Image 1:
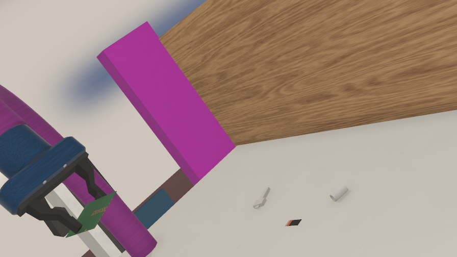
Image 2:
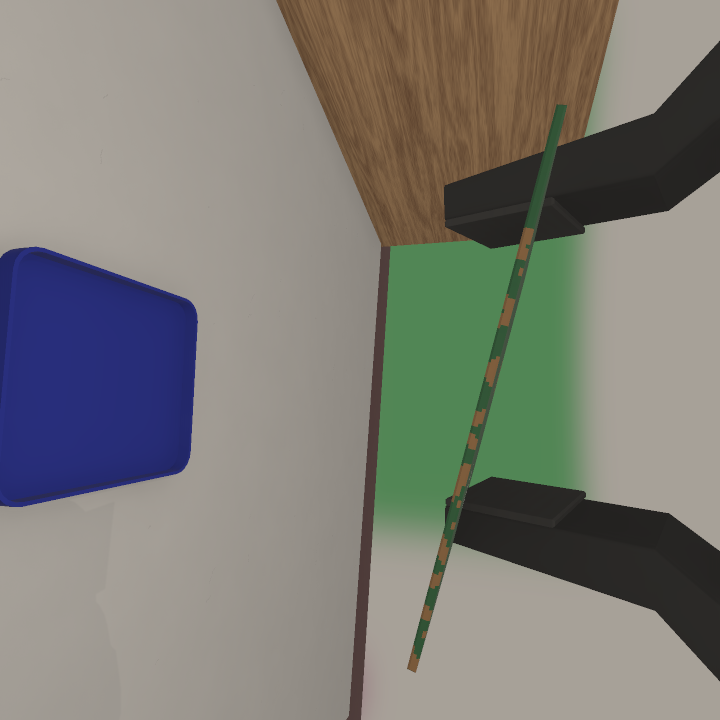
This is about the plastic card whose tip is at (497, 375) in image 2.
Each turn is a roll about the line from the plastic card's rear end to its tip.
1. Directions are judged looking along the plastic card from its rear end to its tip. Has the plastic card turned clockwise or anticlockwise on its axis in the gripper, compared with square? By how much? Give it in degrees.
14.5° clockwise
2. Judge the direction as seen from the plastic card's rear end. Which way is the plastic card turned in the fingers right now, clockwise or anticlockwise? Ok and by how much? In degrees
14.5° clockwise
